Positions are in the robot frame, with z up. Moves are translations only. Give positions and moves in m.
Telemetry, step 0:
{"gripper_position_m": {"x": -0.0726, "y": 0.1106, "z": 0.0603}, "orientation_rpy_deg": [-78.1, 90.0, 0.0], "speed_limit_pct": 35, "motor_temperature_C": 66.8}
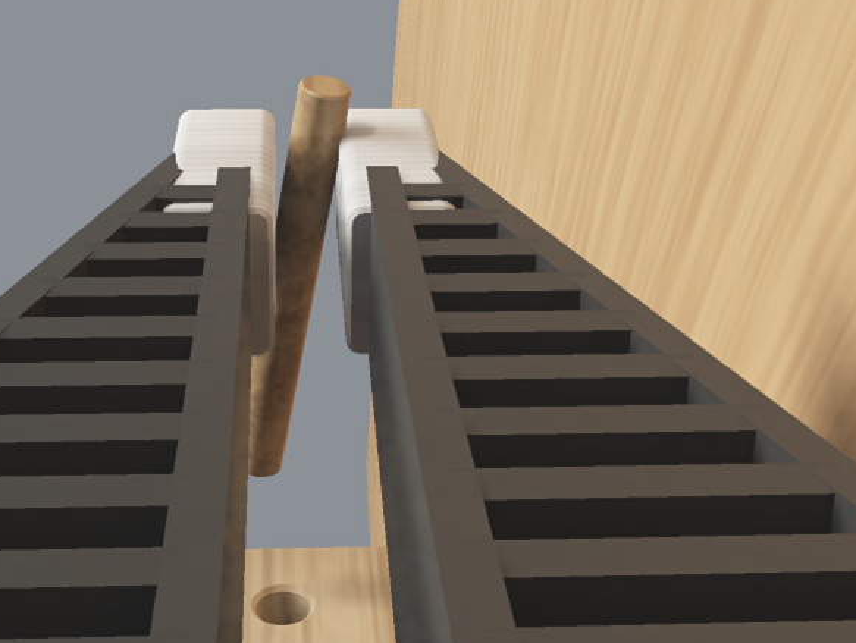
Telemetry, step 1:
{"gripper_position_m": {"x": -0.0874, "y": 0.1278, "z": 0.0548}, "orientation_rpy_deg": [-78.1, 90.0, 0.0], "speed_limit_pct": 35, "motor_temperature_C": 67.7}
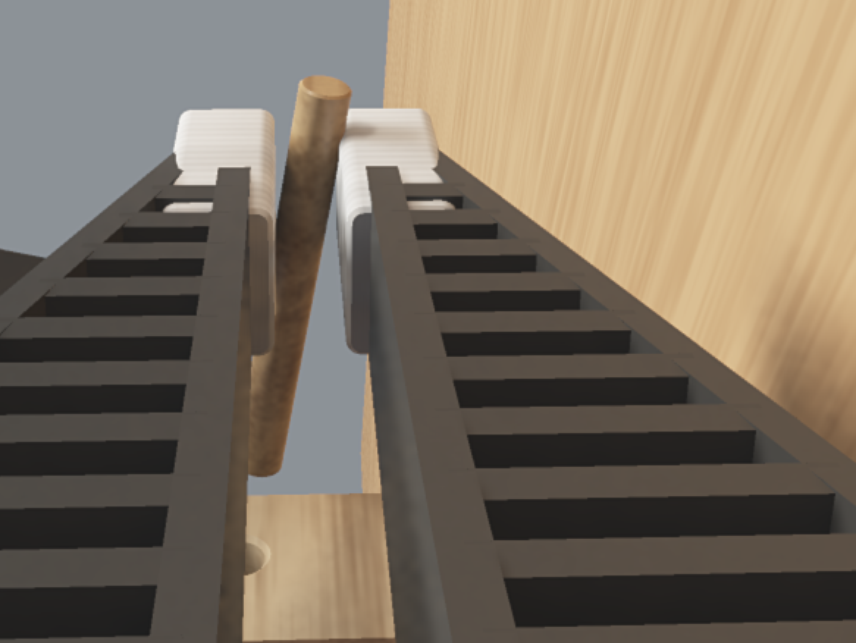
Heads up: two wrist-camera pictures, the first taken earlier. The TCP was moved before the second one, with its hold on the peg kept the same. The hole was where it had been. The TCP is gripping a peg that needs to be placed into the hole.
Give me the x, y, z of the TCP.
{"x": -0.0874, "y": 0.1278, "z": 0.0548}
